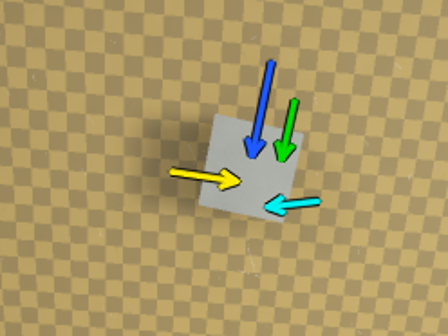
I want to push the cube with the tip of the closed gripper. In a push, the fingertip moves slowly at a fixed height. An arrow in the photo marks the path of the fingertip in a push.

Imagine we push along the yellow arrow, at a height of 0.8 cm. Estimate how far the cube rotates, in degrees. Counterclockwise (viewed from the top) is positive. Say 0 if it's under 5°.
14
